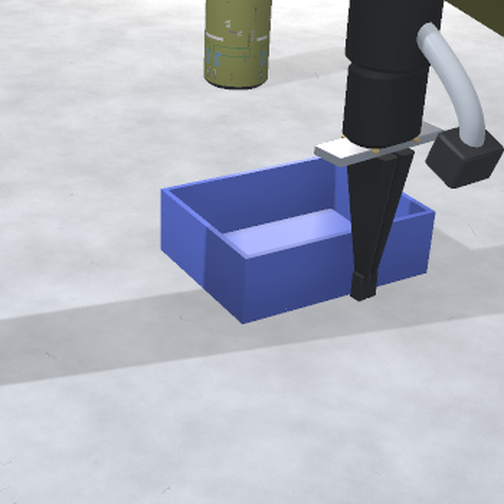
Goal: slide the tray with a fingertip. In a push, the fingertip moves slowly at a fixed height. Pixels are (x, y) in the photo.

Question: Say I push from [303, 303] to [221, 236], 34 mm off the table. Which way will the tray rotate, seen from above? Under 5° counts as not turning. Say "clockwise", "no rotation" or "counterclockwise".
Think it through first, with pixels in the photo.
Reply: In the photo, it goes mostly left.
The center of mass is at [293, 240]. Projected to the push's height, it's at [294, 218].
The push's line passes below the center of mass.
Pushing left, below the center of mass, turns it clockwise.
Answer: clockwise
